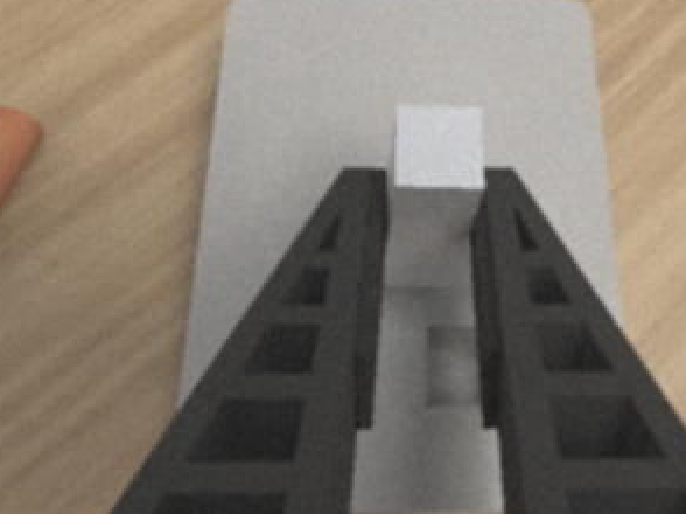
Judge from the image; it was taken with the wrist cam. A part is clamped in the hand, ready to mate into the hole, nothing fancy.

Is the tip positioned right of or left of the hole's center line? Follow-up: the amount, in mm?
8.4 mm left
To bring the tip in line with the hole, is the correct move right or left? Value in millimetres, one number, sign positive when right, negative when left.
8.4
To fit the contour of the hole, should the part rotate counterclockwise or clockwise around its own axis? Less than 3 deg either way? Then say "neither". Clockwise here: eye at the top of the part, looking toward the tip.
neither
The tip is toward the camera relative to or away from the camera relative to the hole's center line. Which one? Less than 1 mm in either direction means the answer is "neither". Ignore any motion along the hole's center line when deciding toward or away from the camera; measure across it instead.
Away
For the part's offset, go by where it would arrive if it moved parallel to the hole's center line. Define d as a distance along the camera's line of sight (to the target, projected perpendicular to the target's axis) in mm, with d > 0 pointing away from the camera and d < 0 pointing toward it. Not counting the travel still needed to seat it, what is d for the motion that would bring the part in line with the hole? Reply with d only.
-12.6
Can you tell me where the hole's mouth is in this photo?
x=465, y=365
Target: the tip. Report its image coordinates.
x=417, y=252
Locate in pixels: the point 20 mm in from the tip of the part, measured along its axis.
x=429, y=193
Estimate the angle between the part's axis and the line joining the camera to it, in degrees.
19
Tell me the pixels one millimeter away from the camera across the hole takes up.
8.5
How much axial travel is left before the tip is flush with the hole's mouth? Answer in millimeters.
Can't tell exactly from nearly end-on: probably 0 to 6 mm. A look from the side would settle it.
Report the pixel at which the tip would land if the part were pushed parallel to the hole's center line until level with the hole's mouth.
x=417, y=252
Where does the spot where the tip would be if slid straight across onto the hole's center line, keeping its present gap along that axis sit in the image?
x=465, y=364
